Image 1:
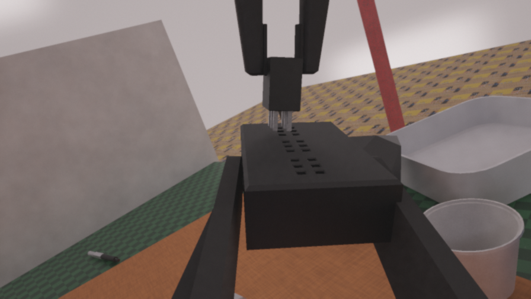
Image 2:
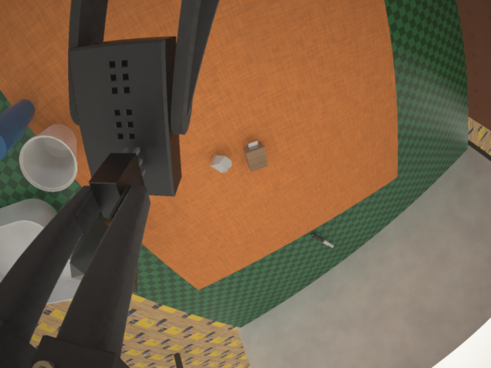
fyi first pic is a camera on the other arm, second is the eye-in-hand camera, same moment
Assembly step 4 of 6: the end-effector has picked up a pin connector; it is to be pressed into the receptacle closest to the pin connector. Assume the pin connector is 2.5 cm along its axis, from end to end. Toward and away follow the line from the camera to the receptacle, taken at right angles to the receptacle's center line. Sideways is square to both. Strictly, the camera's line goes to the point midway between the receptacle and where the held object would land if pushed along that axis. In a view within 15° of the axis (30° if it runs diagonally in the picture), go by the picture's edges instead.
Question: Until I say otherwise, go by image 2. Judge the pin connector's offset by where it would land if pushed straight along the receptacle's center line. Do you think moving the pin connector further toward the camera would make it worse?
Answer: Yes

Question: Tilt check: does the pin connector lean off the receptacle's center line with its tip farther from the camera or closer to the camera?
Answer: Closer

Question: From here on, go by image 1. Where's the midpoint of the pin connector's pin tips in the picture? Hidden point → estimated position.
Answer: (279, 128)

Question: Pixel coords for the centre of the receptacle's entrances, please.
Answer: (287, 131)

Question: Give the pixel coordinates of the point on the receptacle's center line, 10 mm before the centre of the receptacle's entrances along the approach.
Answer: (287, 105)

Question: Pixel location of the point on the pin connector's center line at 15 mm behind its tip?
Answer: (281, 87)

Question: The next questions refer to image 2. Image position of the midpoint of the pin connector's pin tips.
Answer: (135, 160)

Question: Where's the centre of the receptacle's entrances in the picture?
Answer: (130, 167)

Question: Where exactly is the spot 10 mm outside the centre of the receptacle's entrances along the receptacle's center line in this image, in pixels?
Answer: (122, 180)

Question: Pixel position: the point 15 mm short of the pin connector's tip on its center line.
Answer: (120, 182)

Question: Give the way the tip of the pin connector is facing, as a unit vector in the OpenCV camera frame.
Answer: [0.05, -0.62, 0.79]

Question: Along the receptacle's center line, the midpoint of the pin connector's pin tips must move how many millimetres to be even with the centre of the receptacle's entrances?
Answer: 2.5 mm

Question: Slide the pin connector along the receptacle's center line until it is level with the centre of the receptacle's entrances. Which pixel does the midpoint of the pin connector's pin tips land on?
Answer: (137, 157)

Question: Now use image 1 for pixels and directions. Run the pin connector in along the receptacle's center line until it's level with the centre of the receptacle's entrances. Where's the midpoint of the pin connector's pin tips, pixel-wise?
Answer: (279, 134)

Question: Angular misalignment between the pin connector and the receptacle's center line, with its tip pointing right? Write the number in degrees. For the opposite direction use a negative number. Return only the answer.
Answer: -2
